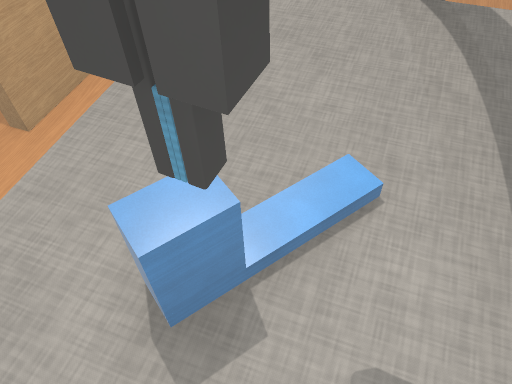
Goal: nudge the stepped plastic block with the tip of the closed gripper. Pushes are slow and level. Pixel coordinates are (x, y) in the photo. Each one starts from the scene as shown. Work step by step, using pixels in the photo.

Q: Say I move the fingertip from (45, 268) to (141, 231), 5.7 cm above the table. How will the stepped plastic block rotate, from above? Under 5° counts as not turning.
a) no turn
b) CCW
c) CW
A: Center of mass: (223, 235)
The line of the push goes through the center of mass.
That leaves almost no lever to turn it.
Answer: a

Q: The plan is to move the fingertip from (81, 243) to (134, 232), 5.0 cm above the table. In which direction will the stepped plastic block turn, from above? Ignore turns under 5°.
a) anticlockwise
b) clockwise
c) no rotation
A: Center of mass: (223, 235)
Looking along the push, its line passes 0.3 cm right of the center of mass.
That leaves almost no lever to turn it.
Answer: c
